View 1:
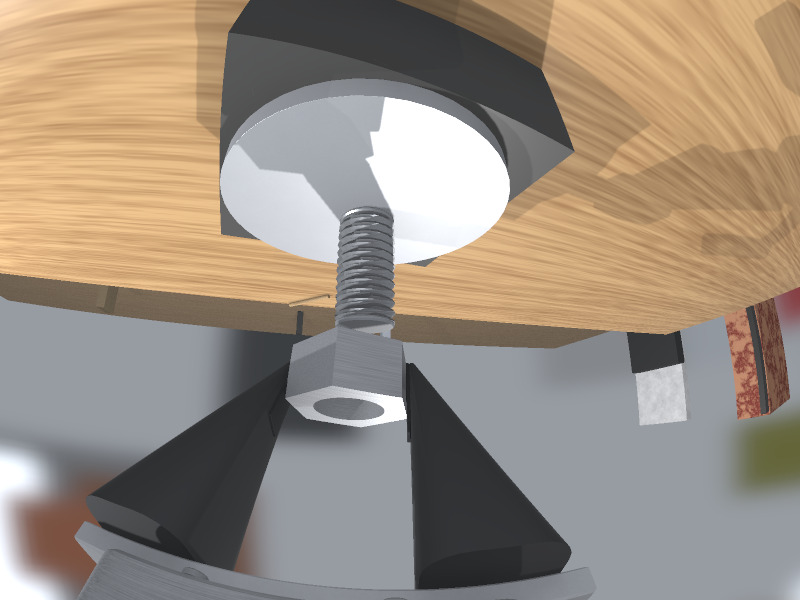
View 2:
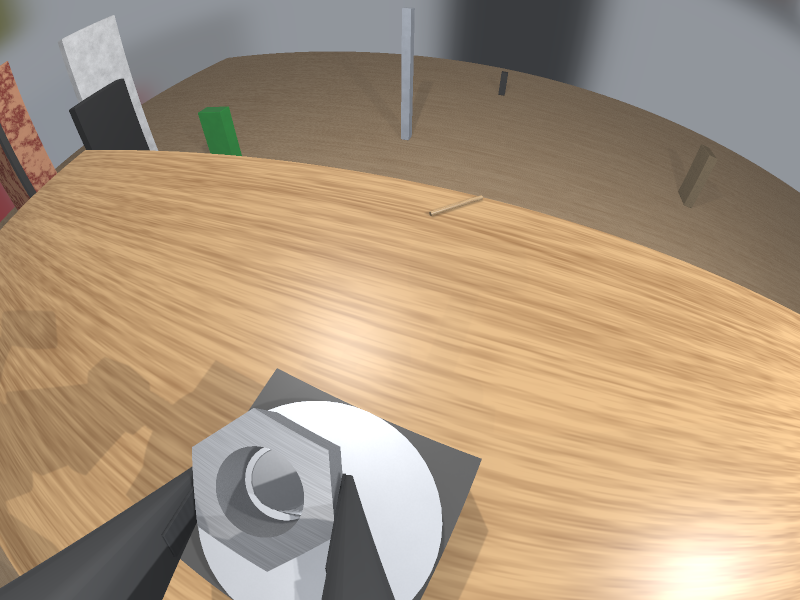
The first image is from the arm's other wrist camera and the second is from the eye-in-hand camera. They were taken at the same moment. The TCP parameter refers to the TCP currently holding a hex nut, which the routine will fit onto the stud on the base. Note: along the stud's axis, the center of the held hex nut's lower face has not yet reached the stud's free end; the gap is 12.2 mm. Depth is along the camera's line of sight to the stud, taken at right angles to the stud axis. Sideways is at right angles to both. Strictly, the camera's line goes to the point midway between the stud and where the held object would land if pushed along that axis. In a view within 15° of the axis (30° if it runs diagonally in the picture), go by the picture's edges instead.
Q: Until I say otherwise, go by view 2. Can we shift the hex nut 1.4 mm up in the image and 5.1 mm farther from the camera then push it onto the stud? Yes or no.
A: No. Swing the hex nut's back end 16 degrees up in the image and 8 degrees farther from the camera, pivoting on its leading end. Then make that move, and guide it straight on.
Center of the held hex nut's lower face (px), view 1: (352,357)
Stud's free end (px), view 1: (364,327)
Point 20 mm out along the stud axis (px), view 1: (364,379)
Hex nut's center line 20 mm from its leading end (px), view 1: (348,408)
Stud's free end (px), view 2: (281,477)
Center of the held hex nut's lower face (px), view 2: (281,482)
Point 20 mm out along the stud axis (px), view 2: (262,465)
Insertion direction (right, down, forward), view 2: [0.00, 0.61, 0.79]
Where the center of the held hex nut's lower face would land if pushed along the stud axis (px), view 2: (292,488)
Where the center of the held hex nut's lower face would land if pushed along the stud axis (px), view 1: (352,325)
